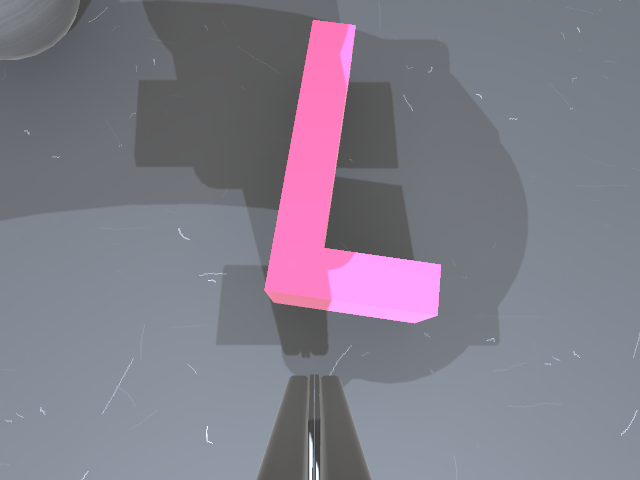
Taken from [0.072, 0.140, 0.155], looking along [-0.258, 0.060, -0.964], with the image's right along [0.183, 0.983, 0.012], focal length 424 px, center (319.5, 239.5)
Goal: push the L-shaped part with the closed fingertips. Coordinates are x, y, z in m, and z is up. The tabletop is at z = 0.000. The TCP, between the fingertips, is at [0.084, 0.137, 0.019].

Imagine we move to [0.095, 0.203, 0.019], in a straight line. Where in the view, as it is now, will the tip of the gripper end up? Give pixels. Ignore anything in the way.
[533, 394]

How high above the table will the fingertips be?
0.019 m

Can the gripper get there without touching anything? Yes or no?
Yes

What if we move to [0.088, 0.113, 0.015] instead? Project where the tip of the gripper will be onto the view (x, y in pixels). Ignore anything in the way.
[237, 426]
